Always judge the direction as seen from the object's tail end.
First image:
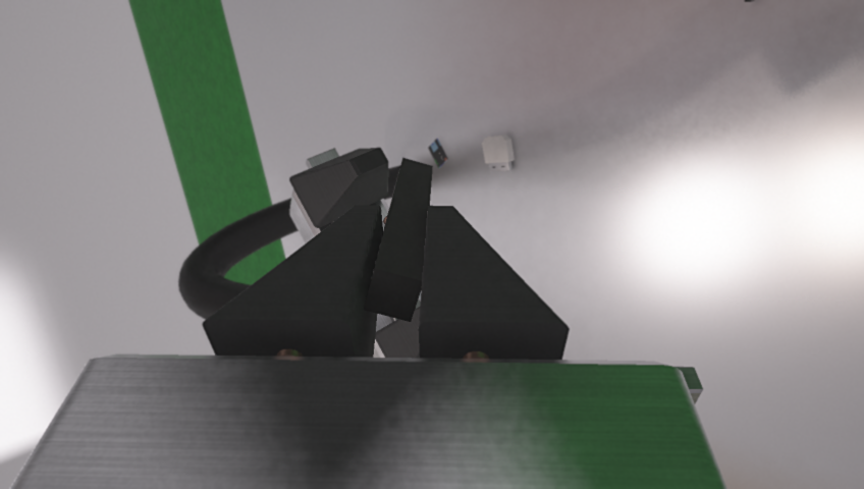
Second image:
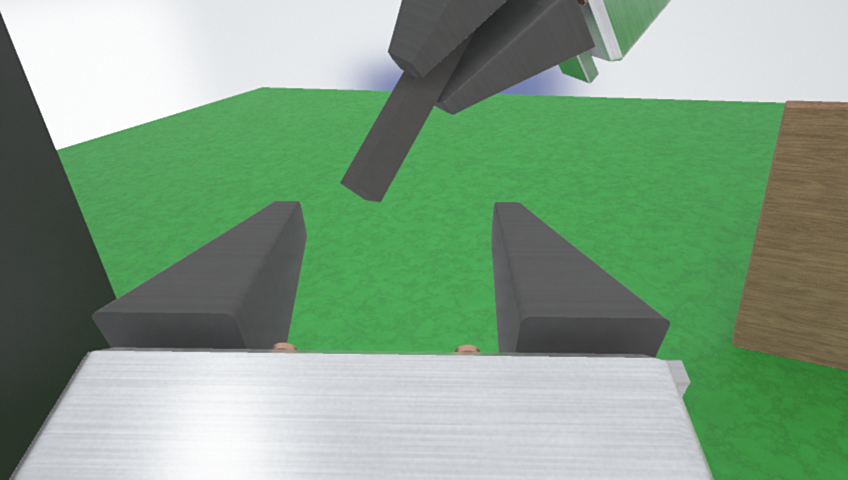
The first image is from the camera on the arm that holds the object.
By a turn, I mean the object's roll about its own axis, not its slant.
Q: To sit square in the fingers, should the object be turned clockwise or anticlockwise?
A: anticlockwise
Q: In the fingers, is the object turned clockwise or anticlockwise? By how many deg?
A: 16 degrees clockwise
